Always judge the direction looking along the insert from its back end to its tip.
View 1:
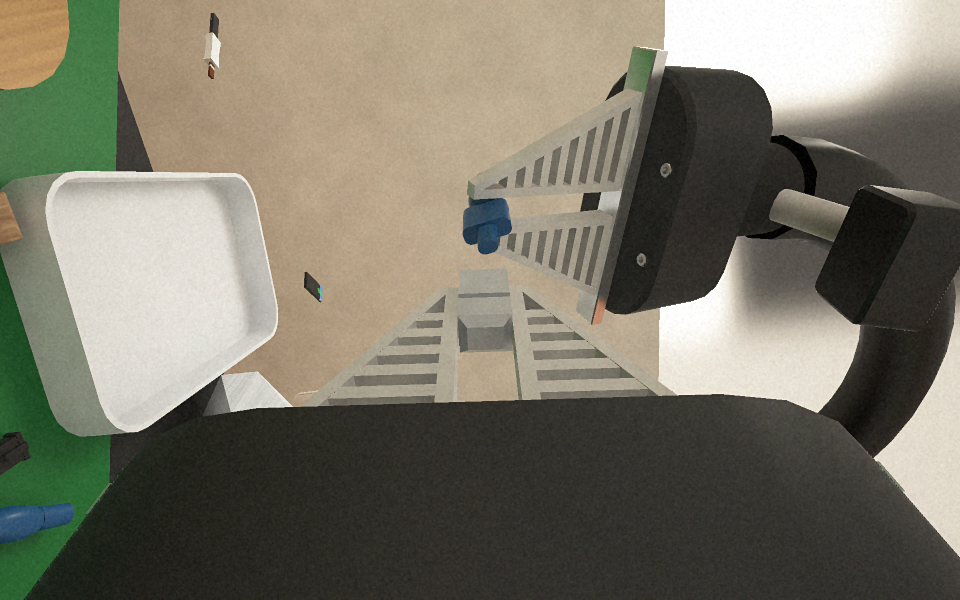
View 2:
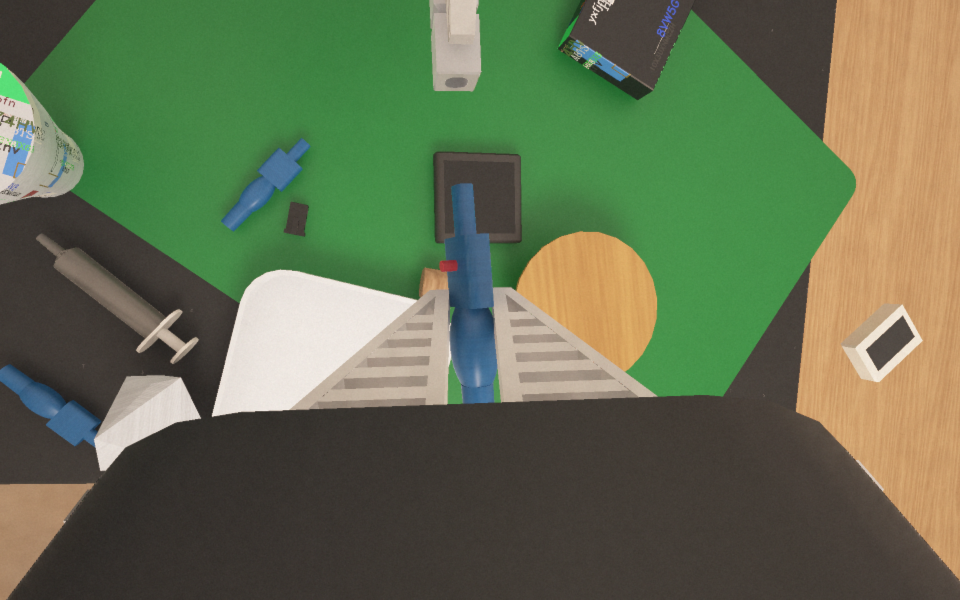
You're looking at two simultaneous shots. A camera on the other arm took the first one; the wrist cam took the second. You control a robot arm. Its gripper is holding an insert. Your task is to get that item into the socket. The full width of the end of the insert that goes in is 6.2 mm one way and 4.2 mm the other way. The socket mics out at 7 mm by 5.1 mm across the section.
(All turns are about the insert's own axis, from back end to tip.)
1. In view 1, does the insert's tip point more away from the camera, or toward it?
toward
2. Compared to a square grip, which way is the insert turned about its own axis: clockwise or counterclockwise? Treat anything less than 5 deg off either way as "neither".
clockwise
